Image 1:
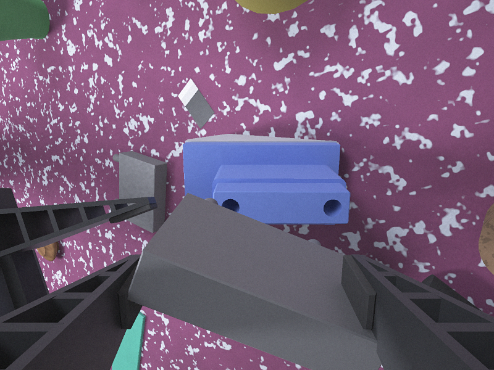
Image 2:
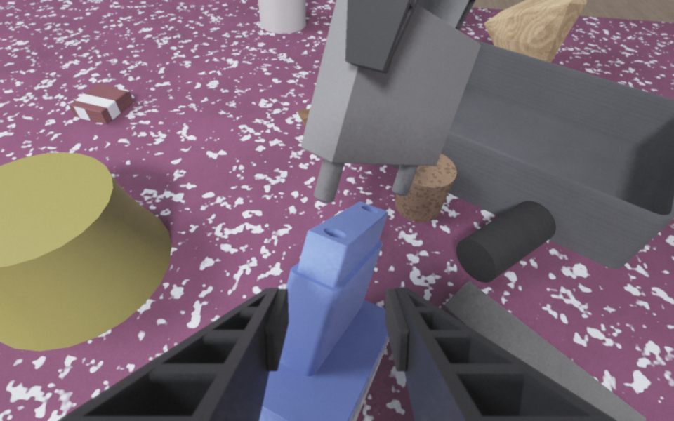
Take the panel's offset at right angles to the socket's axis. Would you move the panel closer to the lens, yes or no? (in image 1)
Yes
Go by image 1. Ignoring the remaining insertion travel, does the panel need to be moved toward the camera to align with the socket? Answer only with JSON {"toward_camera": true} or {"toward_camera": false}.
{"toward_camera": true}
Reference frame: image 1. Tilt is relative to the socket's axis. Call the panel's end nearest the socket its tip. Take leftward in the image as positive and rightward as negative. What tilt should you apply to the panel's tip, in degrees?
2.4°
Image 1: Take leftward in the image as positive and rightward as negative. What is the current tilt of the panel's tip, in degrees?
-2.4°
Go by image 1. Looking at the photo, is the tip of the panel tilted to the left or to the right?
To the right.
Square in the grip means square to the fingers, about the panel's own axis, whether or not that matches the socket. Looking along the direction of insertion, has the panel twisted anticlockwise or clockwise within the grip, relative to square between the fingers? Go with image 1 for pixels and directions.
clockwise
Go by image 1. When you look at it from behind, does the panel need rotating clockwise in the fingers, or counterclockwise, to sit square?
counterclockwise
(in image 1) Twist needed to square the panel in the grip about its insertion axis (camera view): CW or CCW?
CCW
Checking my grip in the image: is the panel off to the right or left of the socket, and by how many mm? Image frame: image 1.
Left, 8.8 mm
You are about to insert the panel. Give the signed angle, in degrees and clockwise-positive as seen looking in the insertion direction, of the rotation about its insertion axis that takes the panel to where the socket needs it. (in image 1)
-22.0°
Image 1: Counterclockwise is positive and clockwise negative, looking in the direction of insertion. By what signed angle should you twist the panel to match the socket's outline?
+22.0°
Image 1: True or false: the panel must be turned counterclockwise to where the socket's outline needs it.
True
